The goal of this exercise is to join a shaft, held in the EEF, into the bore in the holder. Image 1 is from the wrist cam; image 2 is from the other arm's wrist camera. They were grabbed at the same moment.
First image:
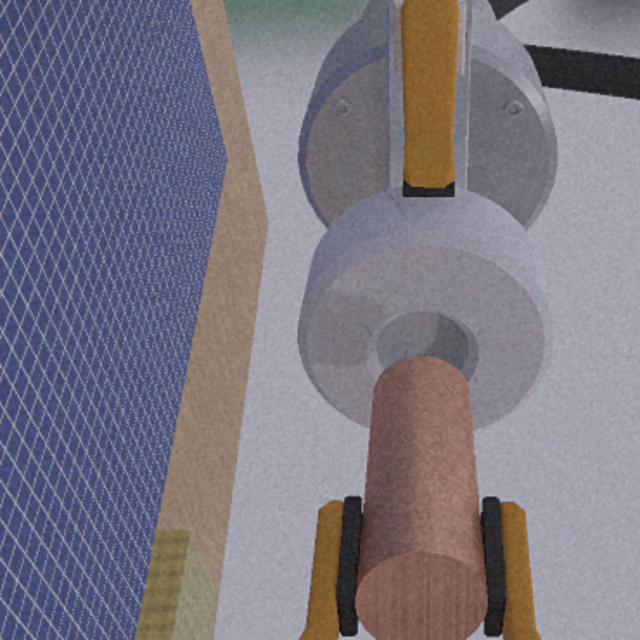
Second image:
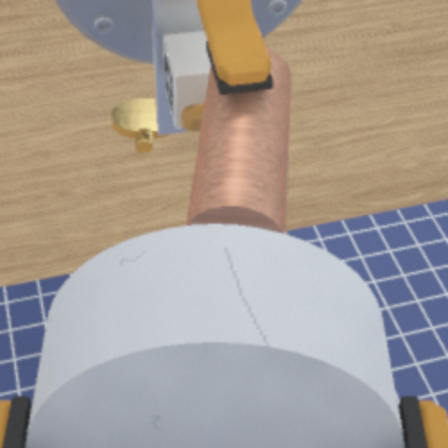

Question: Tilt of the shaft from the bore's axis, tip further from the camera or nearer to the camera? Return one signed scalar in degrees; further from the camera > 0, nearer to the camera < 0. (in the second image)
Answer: 0

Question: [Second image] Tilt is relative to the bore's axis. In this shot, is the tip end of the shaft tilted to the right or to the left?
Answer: It's tilted to the left.

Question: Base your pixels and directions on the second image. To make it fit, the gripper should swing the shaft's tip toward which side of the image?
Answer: Right

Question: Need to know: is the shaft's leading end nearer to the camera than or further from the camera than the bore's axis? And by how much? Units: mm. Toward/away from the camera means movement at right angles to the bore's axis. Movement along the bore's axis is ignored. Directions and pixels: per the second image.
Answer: further, 0.2 mm

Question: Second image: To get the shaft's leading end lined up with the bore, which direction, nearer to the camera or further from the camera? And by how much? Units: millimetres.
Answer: nearer, 0.2 mm
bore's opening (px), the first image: [422, 355]
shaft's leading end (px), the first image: [421, 397]
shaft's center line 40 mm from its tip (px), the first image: [421, 582]
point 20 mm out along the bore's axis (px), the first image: [421, 428]
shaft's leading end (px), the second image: [234, 241]
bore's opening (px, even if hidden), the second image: [202, 332]
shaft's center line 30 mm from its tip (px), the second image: [245, 121]
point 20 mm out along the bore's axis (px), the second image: [204, 231]
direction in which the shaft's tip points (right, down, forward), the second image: [-0.09, 0.60, -0.80]
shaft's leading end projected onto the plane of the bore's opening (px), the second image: [236, 332]
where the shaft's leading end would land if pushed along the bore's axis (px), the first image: [422, 334]
